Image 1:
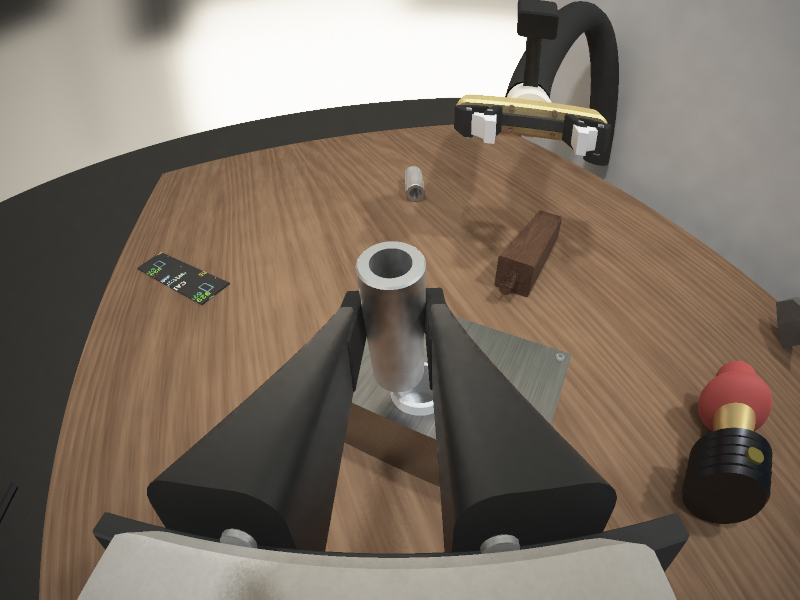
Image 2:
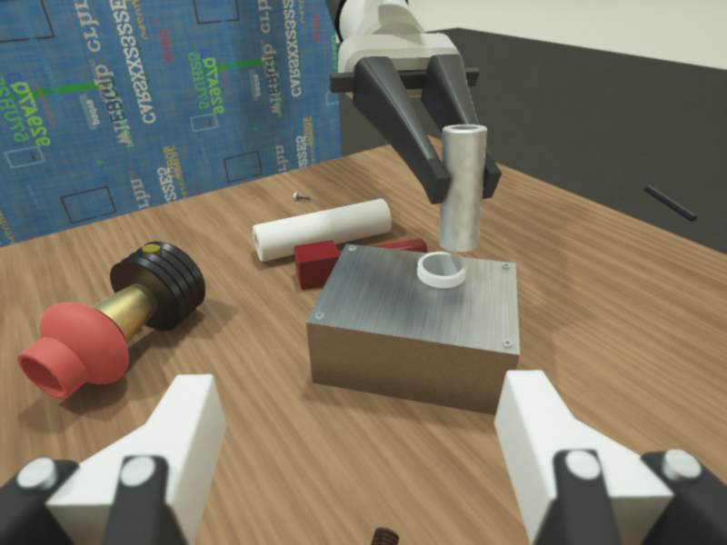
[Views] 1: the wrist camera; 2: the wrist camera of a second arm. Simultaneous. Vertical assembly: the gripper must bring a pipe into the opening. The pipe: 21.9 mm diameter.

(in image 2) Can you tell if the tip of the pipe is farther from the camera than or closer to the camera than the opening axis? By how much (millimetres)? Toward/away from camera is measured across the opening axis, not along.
Farther, 6 mm

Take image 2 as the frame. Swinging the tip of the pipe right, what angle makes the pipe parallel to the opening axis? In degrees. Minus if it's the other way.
-4

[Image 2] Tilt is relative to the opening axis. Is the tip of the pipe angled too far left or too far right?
Too far right

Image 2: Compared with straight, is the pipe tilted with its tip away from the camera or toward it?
It's tilted with its tip toward the camera.

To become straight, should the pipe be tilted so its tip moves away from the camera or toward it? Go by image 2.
It should be tilted so its tip moves away from the camera.

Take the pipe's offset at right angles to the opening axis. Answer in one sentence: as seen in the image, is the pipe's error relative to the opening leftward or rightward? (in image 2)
Its error is rightward.

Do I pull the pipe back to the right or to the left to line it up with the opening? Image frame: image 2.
left

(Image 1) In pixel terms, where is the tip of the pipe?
(398, 370)

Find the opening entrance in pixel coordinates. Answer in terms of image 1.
(420, 383)

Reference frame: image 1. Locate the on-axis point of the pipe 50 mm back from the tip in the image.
(392, 290)

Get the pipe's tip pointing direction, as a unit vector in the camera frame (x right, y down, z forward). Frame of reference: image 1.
[0.04, 0.66, 0.75]

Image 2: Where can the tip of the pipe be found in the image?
(458, 244)

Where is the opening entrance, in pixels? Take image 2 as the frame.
(442, 264)

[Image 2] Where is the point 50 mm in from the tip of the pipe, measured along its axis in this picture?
(463, 153)

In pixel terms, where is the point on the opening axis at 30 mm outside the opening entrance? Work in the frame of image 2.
(446, 217)

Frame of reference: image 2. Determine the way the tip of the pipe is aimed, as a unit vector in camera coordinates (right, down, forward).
[0.04, 0.90, 0.42]

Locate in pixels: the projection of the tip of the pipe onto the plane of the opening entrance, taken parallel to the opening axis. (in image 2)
(456, 260)

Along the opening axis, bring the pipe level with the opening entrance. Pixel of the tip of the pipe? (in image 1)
(398, 386)

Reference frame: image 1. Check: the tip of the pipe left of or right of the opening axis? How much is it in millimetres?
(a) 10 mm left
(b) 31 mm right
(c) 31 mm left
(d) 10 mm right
a

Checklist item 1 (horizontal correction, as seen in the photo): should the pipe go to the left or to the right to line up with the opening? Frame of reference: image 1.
Right
